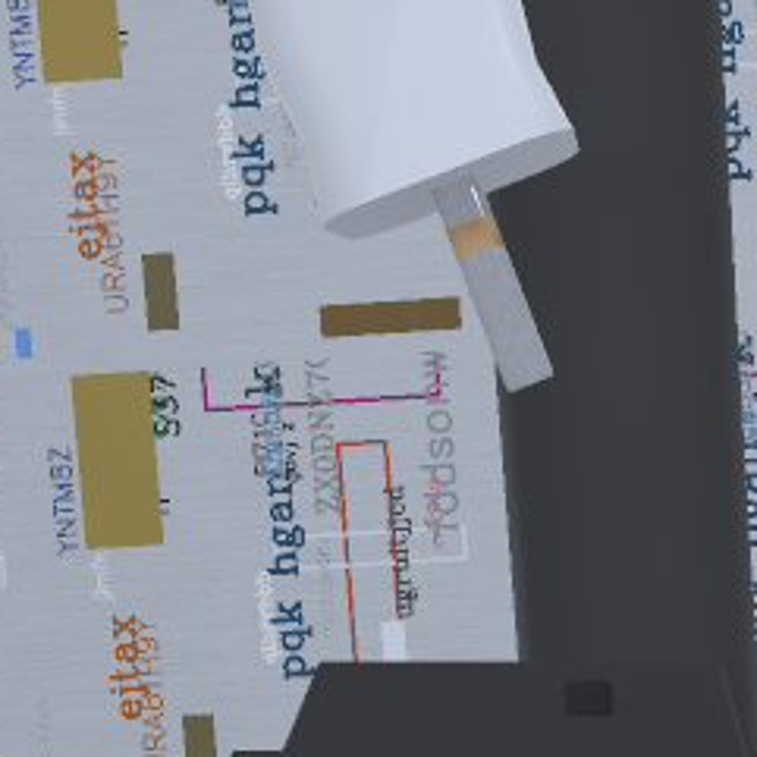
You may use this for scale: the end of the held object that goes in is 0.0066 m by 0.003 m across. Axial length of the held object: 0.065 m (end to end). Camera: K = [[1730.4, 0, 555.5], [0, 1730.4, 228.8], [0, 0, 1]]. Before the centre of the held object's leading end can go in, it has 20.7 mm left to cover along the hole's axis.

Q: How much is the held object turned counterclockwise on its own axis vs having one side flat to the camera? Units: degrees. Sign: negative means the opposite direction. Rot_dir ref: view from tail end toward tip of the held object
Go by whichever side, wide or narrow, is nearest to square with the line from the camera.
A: -3.5

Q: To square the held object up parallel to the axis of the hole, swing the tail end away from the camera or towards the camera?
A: Towards

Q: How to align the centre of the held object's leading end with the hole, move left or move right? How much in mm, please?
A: 3.8 mm right

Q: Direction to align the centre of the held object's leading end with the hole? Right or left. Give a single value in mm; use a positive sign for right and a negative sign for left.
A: 3.8

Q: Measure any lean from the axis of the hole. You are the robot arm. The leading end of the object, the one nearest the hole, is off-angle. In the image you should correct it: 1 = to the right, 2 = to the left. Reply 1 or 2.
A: 2

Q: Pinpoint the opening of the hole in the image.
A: (588, 697)

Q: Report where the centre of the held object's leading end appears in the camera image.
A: (531, 383)

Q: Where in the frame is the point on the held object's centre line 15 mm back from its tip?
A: (451, 173)

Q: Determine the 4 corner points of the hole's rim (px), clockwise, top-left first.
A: (564, 680), (611, 680), (615, 716), (564, 716)

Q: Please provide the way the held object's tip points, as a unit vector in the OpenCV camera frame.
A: [0.36, 0.93, -0.09]

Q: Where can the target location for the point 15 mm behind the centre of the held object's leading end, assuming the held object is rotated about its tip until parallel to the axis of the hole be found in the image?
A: (531, 156)

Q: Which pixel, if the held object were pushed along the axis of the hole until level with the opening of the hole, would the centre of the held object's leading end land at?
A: (531, 688)
